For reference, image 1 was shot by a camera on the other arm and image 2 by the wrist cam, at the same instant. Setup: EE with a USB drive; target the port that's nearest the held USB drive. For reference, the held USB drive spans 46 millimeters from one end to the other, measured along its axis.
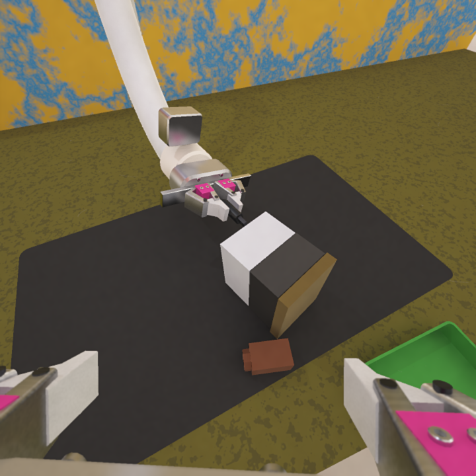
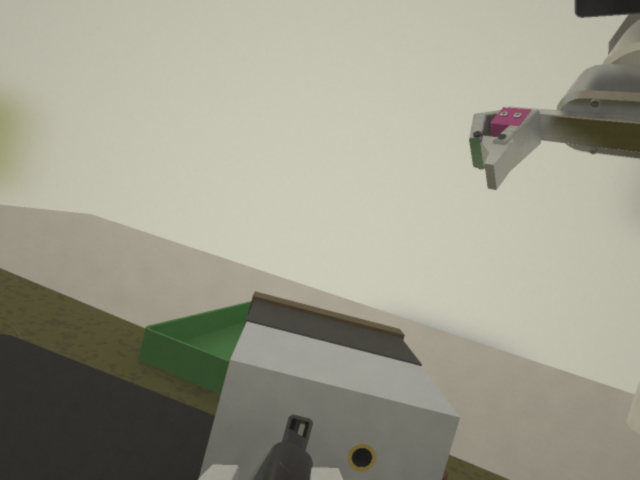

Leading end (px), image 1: [246, 225]
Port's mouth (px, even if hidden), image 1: [250, 232]
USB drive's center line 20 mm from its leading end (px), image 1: [235, 215]
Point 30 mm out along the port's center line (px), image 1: [232, 218]
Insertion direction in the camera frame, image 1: [0.67, 0.58, -0.46]
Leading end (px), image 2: [285, 453]
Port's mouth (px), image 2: [295, 441]
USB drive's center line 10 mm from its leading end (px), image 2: [281, 473]
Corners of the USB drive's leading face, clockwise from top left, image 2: [289, 428], [305, 437], [280, 477], [265, 468]
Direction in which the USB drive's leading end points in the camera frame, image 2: [0.03, -0.02, 1.00]
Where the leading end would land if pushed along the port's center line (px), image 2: [286, 434]
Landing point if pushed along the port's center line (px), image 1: [252, 230]
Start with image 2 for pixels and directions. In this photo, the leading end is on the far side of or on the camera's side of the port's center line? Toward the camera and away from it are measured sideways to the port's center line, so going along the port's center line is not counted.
Camera's side
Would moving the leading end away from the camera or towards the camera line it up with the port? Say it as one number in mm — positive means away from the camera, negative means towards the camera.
+2
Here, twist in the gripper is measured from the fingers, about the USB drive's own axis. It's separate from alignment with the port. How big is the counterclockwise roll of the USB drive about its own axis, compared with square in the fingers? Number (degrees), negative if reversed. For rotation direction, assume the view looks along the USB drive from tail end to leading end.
-30.8
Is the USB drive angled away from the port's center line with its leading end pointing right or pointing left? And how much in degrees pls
3.9 deg right
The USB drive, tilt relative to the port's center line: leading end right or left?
Right
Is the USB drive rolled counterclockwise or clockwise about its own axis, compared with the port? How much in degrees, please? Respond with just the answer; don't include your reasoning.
15.6 deg clockwise
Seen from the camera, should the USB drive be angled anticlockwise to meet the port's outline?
Yes
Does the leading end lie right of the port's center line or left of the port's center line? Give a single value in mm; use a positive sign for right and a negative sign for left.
-2
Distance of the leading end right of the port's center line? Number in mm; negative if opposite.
-2
